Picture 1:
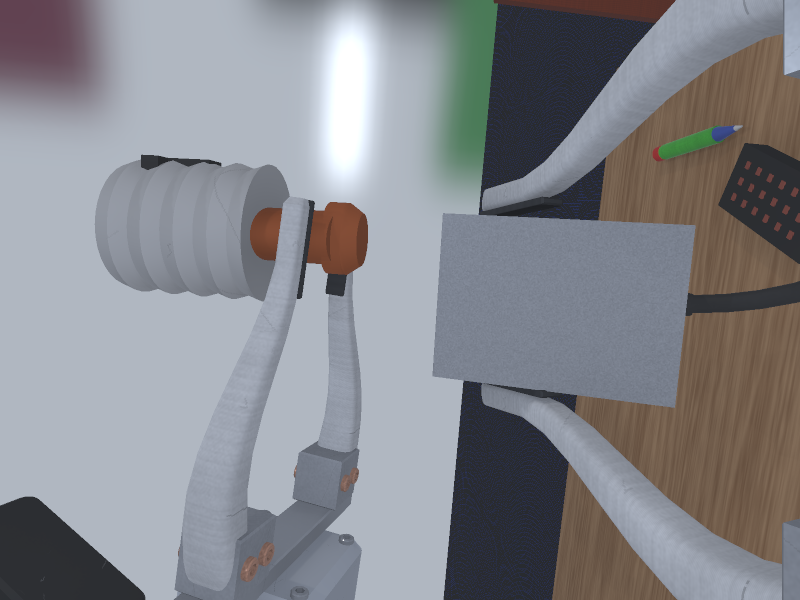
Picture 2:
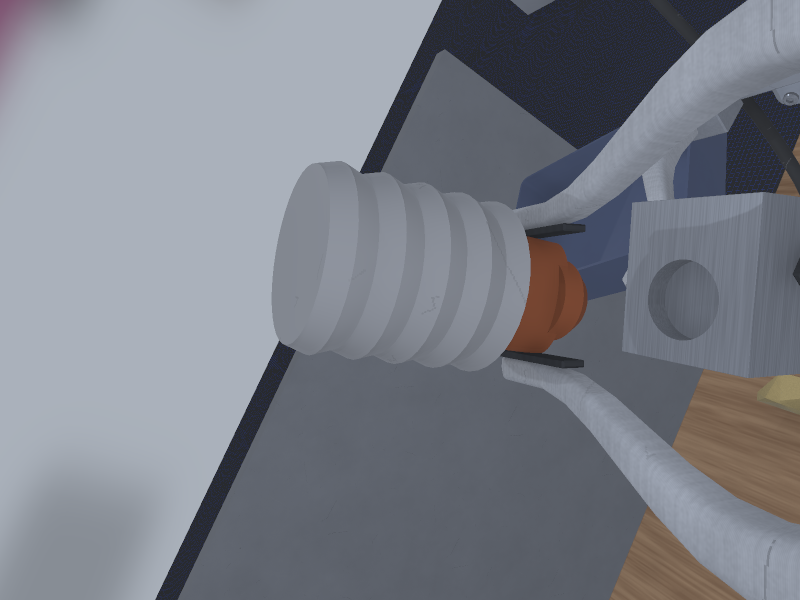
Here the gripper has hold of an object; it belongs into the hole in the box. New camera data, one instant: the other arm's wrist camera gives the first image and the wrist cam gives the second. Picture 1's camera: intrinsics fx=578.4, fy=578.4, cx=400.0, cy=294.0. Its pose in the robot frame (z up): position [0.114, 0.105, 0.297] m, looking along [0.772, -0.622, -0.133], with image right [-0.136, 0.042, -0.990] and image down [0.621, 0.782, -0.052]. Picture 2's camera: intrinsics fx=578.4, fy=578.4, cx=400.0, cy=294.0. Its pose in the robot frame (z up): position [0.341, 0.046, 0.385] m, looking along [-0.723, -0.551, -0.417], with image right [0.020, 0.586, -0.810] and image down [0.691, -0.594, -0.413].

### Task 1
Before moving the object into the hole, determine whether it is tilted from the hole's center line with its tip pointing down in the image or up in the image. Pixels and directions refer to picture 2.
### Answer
Down
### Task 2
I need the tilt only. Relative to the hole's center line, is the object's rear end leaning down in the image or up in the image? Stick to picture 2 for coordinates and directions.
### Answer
Up
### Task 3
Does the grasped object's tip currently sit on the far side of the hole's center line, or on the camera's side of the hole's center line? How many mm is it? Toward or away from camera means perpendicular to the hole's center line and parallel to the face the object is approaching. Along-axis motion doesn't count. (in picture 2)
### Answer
10.8 mm to the far side
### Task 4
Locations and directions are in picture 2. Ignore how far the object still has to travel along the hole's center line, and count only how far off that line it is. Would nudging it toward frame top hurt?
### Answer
No
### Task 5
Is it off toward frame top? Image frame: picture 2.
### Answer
No
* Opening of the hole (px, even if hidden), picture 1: (459,285)
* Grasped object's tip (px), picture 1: (362,240)
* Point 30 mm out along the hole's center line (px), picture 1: (357,277)
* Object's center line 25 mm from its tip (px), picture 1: (280,234)
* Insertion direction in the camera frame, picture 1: [0.96, 0.09, -0.28]
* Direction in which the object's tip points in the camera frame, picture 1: [0.99, 0.08, -0.15]
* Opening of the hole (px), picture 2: (681,299)
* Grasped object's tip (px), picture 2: (565,301)
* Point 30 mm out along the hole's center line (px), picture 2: (595,299)
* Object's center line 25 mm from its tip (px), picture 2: (486,287)
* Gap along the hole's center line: 29.6 mm
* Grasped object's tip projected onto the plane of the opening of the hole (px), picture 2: (647,302)
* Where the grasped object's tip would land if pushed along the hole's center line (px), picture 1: (463,246)
